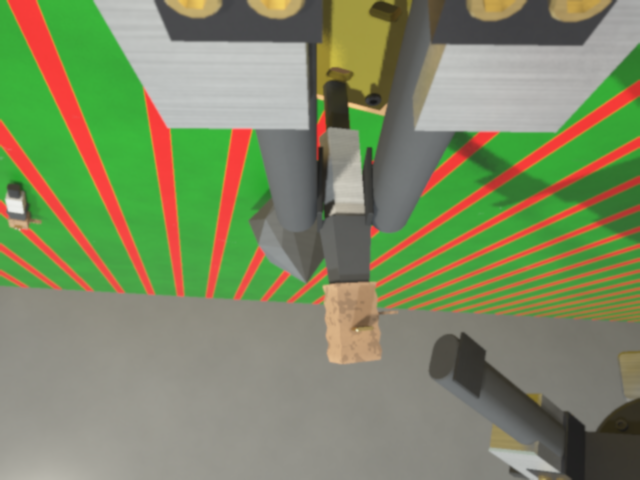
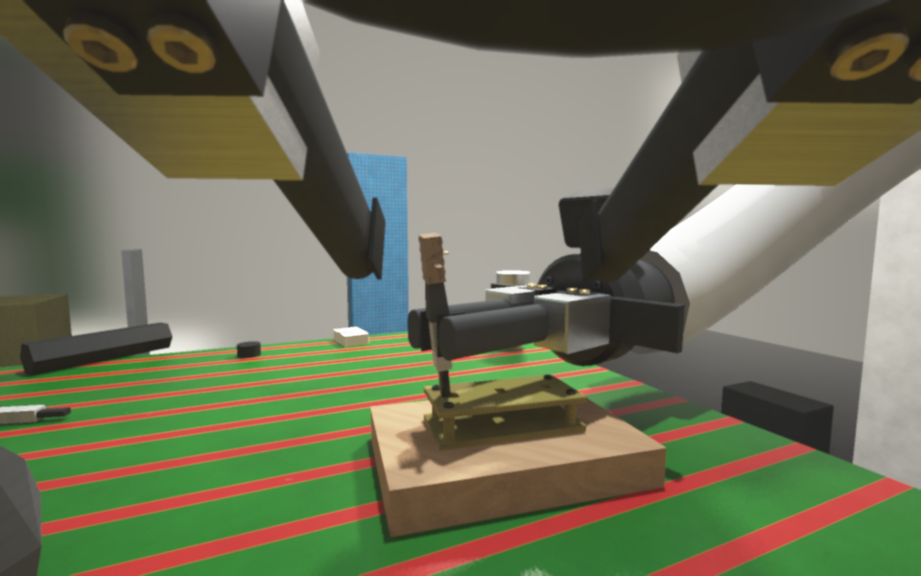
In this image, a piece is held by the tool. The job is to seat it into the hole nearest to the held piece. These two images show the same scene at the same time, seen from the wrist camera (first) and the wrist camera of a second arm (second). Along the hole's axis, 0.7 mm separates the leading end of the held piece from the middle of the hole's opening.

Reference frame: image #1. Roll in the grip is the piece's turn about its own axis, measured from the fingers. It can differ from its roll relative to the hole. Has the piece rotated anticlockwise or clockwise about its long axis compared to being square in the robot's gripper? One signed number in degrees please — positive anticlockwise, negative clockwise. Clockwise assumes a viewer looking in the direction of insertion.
-24
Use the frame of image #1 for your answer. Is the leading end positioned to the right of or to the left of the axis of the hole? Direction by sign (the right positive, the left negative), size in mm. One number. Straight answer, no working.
-1.5
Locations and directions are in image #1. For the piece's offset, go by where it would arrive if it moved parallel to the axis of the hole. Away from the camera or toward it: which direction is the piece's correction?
Toward the camera.
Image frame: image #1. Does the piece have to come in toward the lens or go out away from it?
in
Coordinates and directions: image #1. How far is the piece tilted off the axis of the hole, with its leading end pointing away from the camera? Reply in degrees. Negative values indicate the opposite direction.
-10
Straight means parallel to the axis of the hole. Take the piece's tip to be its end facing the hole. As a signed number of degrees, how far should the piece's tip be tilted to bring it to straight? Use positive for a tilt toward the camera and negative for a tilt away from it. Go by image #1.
-10°
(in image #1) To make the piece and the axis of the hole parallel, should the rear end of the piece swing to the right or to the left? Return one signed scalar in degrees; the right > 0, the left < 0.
-4
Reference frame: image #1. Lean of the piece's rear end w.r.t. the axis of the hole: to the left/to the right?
Right
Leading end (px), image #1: [334, 85]
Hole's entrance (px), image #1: [340, 75]
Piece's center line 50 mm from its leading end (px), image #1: [347, 262]
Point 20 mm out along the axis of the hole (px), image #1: [340, 139]
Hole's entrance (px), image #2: [453, 394]
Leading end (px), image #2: [445, 394]
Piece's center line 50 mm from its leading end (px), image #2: [435, 292]
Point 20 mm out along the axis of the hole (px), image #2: [453, 353]
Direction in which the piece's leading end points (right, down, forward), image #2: [0.08, 0.96, 0.27]
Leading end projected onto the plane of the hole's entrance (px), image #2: [445, 395]
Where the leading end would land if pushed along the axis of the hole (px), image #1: [334, 82]
